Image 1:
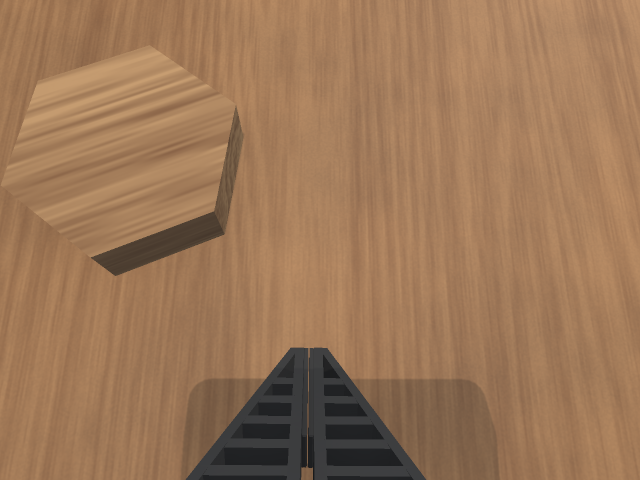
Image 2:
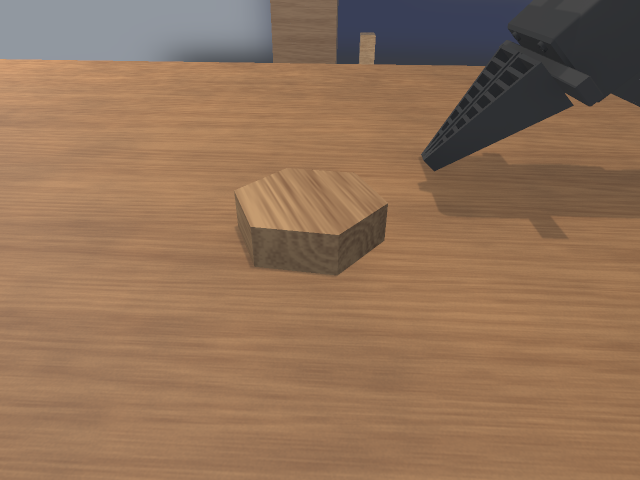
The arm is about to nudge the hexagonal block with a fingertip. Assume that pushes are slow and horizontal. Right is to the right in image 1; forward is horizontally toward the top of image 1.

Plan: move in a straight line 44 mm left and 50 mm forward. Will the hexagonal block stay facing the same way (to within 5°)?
Yes.
